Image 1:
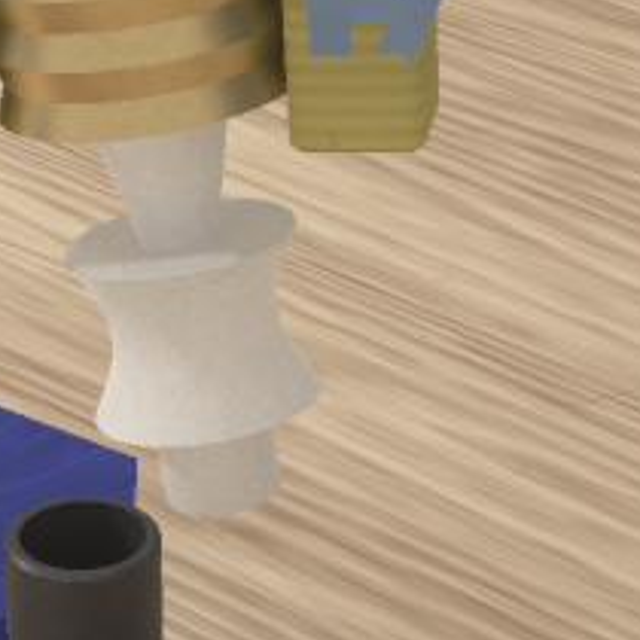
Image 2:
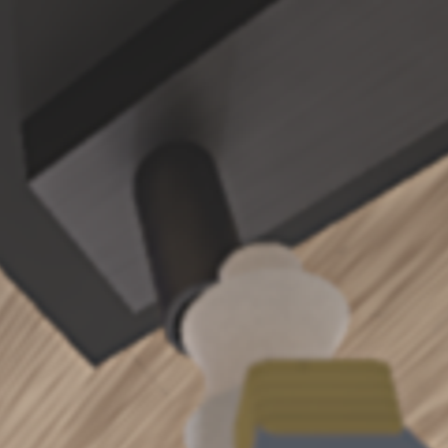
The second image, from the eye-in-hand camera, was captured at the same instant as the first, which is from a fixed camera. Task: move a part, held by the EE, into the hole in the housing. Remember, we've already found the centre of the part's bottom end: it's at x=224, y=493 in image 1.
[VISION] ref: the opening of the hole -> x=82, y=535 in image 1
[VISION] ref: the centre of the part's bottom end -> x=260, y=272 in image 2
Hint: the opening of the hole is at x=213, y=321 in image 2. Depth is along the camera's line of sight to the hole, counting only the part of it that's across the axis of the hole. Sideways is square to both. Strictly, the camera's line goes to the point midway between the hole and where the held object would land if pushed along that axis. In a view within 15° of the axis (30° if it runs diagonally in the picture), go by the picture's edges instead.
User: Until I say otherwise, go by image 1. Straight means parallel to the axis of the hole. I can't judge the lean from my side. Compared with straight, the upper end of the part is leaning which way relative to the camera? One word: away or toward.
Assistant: away
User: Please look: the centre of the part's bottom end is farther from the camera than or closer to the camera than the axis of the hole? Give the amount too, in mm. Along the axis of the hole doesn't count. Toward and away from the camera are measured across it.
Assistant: 5 mm closer
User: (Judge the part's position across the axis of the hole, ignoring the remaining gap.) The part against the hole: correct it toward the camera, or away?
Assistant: away
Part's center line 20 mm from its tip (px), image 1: x=184, y=265
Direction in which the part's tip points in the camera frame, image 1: [0.16, 0.91, 0.38]
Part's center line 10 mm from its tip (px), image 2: x=265, y=340
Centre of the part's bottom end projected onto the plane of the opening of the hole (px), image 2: x=248, y=236
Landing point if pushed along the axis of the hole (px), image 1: x=225, y=565
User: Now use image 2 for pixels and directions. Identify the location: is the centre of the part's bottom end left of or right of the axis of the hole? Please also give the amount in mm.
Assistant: 7 mm right
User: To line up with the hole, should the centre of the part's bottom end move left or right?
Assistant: Left
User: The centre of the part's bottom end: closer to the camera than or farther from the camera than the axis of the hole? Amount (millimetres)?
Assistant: 11 mm closer
